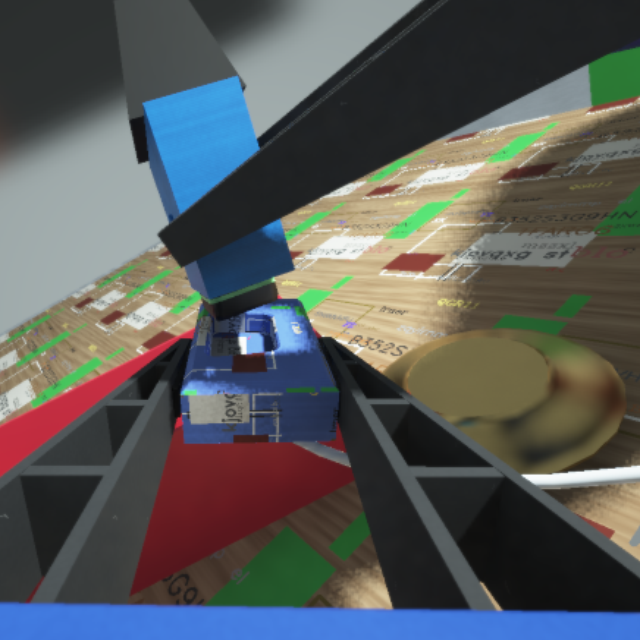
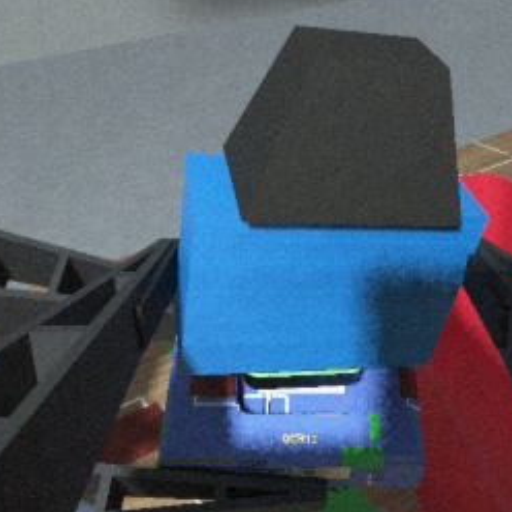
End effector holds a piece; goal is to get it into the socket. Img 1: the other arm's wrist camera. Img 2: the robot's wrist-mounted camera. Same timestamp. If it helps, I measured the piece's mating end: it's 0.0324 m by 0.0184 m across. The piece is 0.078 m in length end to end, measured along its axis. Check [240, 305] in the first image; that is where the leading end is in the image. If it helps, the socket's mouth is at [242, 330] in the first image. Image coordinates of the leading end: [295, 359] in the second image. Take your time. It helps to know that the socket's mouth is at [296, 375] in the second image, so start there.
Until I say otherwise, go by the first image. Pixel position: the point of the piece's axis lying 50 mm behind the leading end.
[183, 129]

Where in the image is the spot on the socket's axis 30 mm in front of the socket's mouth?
[240, 227]

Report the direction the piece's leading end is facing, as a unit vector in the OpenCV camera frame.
[0.31, 0.93, 0.19]

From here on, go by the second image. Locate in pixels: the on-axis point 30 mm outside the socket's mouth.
[292, 312]

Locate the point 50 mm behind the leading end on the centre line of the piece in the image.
[337, 182]

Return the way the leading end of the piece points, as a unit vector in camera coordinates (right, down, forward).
[-0.16, 0.81, 0.56]

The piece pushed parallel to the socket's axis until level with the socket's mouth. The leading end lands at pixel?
[295, 374]

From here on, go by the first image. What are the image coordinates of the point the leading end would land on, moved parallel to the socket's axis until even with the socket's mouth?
[240, 330]

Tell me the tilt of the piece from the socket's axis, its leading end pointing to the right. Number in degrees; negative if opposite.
17

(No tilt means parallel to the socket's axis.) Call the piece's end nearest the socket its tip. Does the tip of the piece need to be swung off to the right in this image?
No.

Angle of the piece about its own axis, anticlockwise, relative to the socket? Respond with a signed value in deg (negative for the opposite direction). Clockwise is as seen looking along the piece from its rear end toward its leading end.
12

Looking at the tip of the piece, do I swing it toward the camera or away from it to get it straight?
Away

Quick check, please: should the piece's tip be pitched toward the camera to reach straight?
No

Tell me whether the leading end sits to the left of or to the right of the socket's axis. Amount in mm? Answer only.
Left, 0.4 mm

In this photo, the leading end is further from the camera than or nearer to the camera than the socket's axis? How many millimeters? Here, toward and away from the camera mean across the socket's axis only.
0.0 mm
